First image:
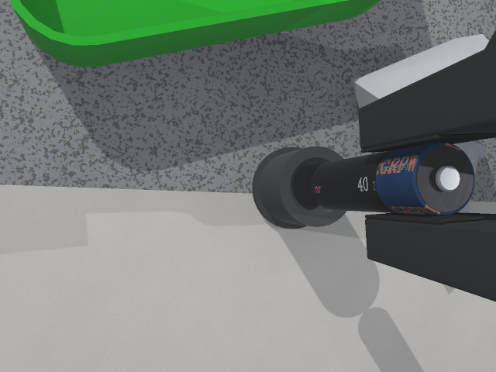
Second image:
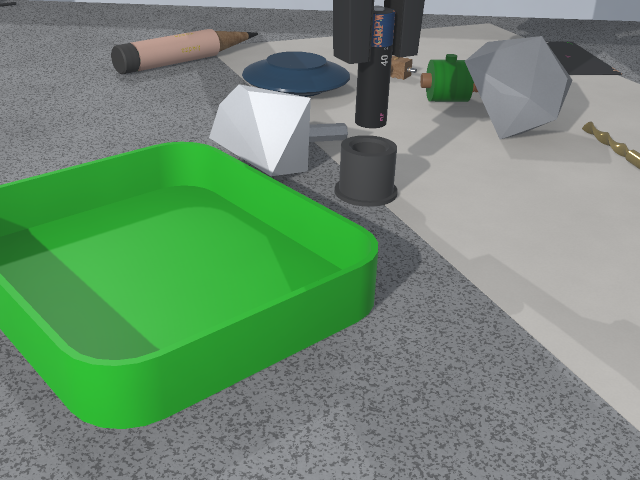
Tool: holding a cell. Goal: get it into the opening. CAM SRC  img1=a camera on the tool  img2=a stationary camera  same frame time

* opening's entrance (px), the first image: (317, 186)
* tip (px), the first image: (332, 185)
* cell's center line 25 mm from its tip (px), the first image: (377, 182)
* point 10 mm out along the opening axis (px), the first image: (331, 185)
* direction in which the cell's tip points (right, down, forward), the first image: [-0.27, 0.03, 0.96]
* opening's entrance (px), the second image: (369, 145)
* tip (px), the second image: (370, 123)
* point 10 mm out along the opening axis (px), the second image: (370, 124)
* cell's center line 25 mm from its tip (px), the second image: (374, 68)
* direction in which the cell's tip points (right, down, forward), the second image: [-0.03, 0.87, 0.49]
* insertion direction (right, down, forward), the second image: [-0.03, 0.87, 0.49]
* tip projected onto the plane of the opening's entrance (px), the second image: (369, 145)
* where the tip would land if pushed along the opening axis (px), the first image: (317, 186)
